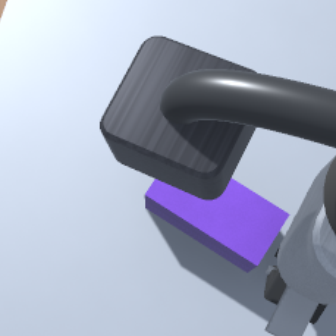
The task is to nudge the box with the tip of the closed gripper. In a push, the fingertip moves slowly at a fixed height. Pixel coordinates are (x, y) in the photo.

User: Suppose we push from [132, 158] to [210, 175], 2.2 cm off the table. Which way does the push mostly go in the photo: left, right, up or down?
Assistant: right

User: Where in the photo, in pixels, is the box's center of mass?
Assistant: [213, 211]

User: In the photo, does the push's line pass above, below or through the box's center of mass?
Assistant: Above it

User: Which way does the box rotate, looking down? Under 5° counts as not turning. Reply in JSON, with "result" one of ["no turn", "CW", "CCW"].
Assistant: {"result": "CW"}
